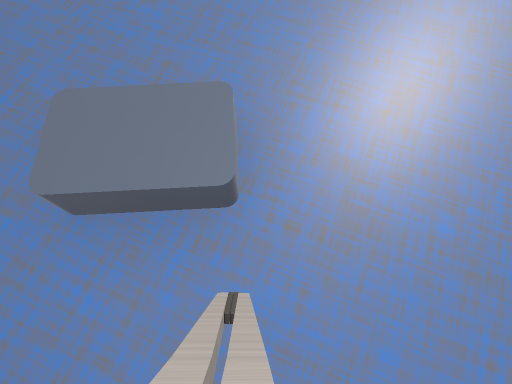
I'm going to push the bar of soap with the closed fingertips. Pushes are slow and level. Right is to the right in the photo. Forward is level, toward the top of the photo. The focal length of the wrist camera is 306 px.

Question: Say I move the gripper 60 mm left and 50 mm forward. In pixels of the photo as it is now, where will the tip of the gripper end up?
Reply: [100, 177]

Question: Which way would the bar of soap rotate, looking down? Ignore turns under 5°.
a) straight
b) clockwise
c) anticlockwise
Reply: b
